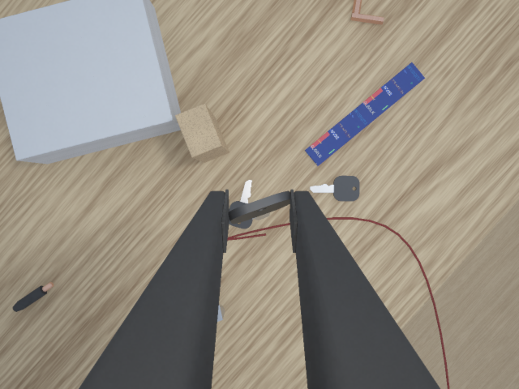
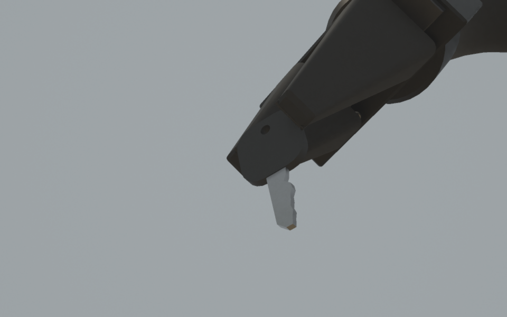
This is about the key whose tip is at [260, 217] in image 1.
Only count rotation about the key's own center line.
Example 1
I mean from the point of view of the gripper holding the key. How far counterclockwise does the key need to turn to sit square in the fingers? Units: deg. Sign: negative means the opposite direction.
-20
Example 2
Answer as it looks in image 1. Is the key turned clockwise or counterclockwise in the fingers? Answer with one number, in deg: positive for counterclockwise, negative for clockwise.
20
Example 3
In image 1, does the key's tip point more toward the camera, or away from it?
away
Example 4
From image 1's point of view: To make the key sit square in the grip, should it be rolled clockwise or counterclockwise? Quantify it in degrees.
20 deg clockwise
